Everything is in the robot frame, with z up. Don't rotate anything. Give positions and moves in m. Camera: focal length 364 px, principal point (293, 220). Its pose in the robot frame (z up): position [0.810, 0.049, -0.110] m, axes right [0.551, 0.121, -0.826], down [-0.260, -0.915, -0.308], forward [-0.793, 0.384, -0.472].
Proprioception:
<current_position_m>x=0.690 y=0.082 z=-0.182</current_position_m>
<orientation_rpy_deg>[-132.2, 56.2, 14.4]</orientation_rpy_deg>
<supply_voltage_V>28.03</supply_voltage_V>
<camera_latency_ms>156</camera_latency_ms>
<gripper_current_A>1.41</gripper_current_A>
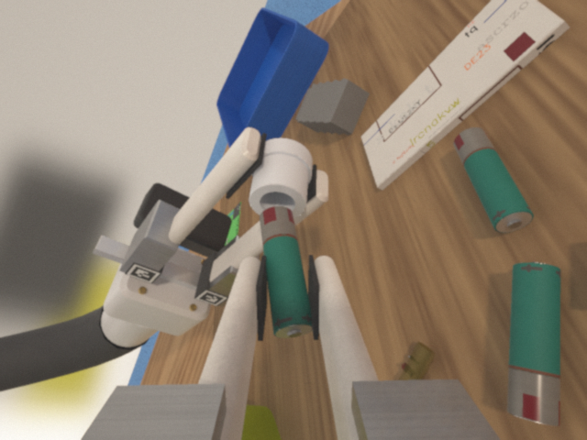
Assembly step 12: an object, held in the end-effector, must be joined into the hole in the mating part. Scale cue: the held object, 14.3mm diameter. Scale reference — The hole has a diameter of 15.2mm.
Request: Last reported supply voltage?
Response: 28.03 V
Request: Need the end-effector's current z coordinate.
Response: -0.182
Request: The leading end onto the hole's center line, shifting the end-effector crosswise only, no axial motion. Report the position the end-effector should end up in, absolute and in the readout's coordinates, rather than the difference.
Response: x=0.693 y=0.083 z=-0.180
